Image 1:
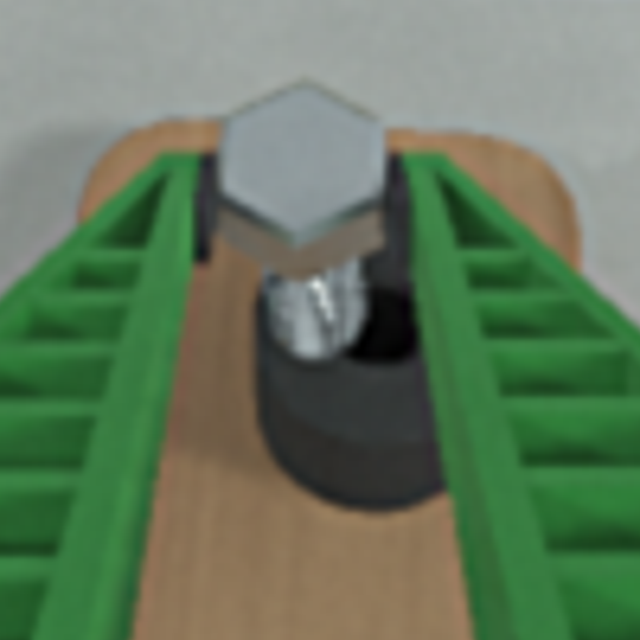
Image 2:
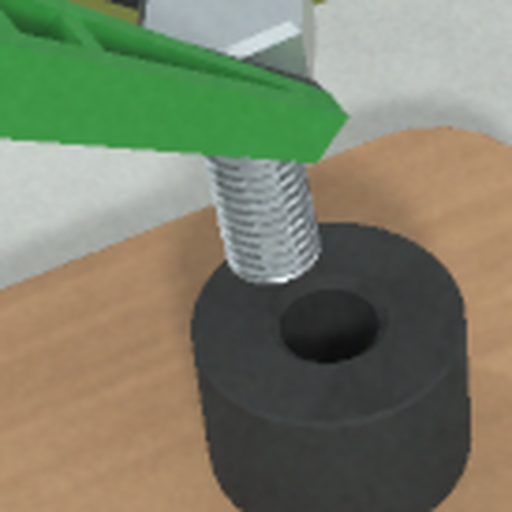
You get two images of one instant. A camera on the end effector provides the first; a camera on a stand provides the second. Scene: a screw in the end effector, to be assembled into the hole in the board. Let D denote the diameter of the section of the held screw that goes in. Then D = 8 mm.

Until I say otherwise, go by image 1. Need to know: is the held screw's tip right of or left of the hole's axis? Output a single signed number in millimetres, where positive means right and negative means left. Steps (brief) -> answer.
Tip at x=316, y=316, hole at x=378, y=322
Gap along the axis ≈ 4.2 mm
Pushed straight in, it lands at x=316, y=338
Its miss has a component of 61.8 px left
Scale that way ≈ 11.3 px/mm
Offset = 61.8 / 11.3 = 5.5 mm
So: -5.5
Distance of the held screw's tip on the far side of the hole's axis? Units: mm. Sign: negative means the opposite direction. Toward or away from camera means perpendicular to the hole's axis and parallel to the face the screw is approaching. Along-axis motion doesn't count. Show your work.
Image 1: tip at x=316, y=316, hole at x=378, y=322
Image 2: tip at x=273, y=251, hole at x=328, y=319
Let g be the gap along the axis, d the offset away from image 1's camera, and s the offset to the right in image 1
s ≈ -5.5 mm
In image 1 it looks 0.1 mm out along the axis: 0.45 g + 0.89 d + 0.03 s = 0.1
In image 2 it looks 5.9 mm out along the axis: 0.66 g + 0.31 d - 0.69 s = 5.9
Solving: g = 4.0 mm, d = -1.7 mm
So: -1.7
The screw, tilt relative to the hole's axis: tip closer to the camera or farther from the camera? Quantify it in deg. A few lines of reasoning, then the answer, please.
If it were straight, the screw would be seen about 27° from end-on
It's seen about 24° from end-on
Its back end leans 27 - 24 = 3° closer to the camera, so its tip points farther from the camera
So: 3 degrees farther
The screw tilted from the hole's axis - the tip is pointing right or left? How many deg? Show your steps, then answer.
Tip at x=316, y=316
20 mm back along its center line: x=305, y=208
If it were straight, that would be at x=317, y=197
The difference has a component of 12.0 px left
At about 12.78 px/mm, that's 12.0 / 12.78 = 0.9 mm
Its back end leans asin(0.9 / 20) = 3° that way, so its tip points right
So: 3 degrees right
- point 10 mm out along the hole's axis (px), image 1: x=382, y=267
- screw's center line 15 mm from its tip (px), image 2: x=246, y=121
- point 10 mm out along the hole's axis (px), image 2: x=320, y=237
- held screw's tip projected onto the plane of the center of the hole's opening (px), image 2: x=277, y=285
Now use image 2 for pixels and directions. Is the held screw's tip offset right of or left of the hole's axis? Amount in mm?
3.9 mm left
